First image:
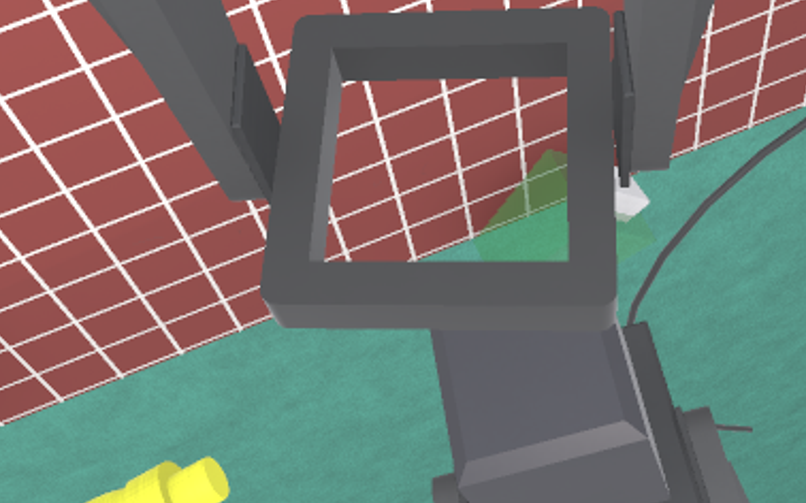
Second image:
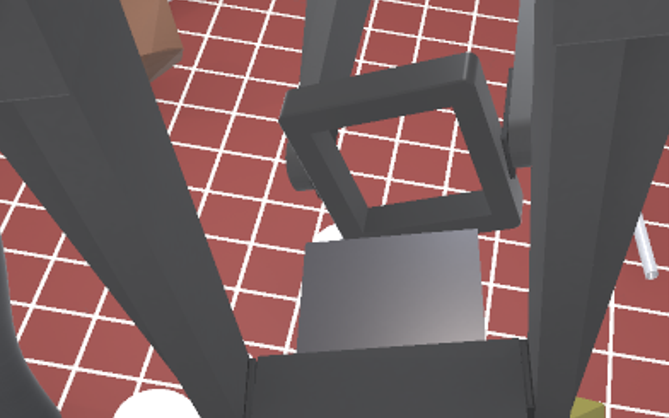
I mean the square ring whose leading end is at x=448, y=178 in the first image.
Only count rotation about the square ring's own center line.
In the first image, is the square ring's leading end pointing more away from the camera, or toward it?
Away

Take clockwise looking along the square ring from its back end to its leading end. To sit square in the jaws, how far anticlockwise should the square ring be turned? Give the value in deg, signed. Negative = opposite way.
4.2

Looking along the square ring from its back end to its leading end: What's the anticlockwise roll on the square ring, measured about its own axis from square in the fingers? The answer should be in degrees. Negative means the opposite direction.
-4.2
